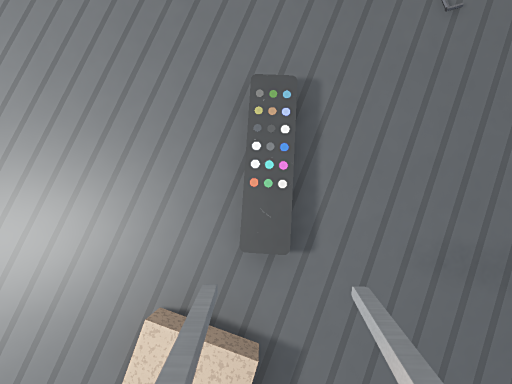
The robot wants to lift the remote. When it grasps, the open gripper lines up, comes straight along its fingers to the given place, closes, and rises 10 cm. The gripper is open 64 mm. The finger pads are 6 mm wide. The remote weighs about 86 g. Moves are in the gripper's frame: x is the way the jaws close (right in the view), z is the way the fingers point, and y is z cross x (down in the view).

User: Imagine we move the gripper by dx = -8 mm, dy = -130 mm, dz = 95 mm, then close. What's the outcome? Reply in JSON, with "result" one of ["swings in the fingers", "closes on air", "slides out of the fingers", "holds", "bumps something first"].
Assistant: {"result": "closes on air"}

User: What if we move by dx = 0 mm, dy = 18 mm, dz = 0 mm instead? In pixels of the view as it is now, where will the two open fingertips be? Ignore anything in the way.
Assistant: (219, 319) and (348, 321)

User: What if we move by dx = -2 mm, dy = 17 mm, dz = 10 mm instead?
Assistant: (218, 304) and (337, 306)

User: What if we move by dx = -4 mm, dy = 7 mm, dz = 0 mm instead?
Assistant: (211, 300) and (343, 302)

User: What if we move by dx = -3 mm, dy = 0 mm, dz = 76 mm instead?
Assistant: (232, 228) and (312, 229)

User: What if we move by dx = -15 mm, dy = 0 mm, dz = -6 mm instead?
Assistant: (181, 296) and (322, 298)

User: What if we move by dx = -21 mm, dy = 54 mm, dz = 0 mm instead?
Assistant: (183, 376) and (302, 379)

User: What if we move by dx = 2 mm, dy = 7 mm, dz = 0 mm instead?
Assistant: (221, 300) and (354, 303)
